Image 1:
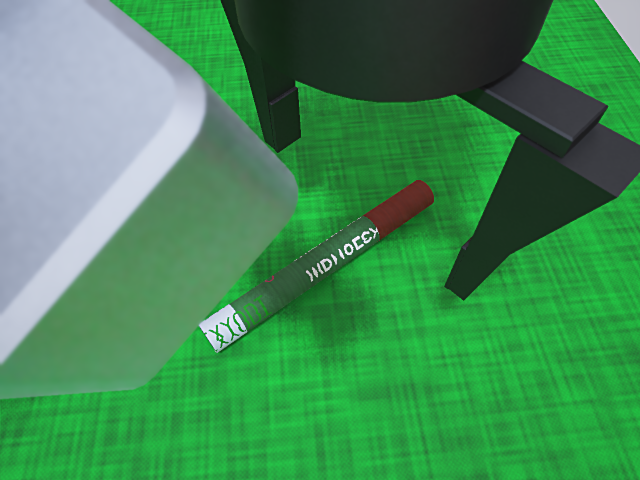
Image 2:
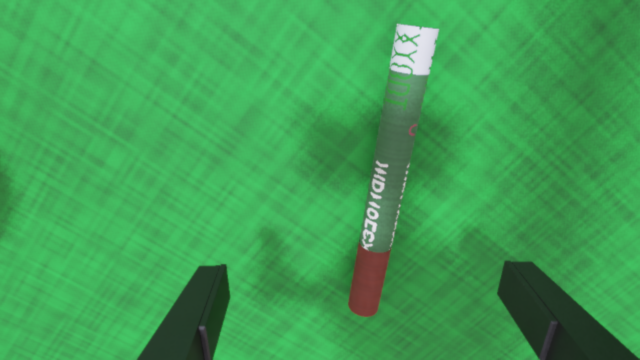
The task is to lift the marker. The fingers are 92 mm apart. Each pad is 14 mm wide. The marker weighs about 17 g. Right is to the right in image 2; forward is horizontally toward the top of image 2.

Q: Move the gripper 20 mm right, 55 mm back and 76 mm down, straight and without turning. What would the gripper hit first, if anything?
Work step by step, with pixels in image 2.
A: Path of the gripper's tip: [365, 278] to [378, 270]
Height above the table: 63 mm to -12 mm
After 81 mm, a finger hits the table at [464, 260].
Answer: The table

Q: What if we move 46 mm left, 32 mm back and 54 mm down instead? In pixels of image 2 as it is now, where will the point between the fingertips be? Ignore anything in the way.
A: [256, 261]

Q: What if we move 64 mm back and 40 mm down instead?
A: [349, 329]

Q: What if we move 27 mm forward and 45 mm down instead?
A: [354, 156]

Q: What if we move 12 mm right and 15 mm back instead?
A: [396, 311]

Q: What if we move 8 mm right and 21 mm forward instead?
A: [393, 225]

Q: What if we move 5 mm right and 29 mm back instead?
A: [374, 342]

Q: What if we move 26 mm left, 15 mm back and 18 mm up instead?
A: [286, 356]

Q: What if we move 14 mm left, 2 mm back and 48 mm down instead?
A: [319, 215]
